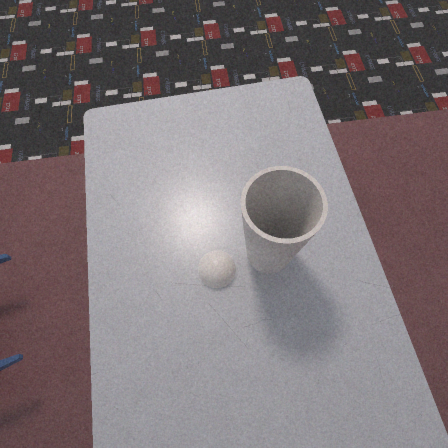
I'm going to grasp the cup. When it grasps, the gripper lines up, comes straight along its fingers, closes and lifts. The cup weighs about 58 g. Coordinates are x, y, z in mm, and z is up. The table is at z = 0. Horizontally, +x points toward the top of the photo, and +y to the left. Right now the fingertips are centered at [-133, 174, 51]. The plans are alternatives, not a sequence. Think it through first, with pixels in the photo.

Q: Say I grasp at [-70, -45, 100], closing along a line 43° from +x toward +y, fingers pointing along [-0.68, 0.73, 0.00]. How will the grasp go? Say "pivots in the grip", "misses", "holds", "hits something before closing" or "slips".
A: Open fingertips: [250, 170] and [331, 242]
Their height above the table: 100 mm
Way in: clear.
The fingers overlap it by 24 mm from their tips.
Width at the pads: 58 mm
Once gripped, the pads press on it about 10° from head-on.
Weight: about 58 g
Center of mass: [274, 232]
The pads can hold that.
Answer: holds

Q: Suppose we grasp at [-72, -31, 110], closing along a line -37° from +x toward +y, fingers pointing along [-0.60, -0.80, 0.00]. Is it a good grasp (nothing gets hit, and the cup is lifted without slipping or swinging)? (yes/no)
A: Open fingertips: [237, 243] and [302, 161]
Their height above the table: 110 mm
Way in: clear.
The fingers overlap it by 23 mm from their tips.
Width at the pads: 58 mm
Once gripped, the pads press on it about 5° from head-on.
Weight: about 58 g
Center of mass: [274, 232]
The pads can hold that.
Answer: yes
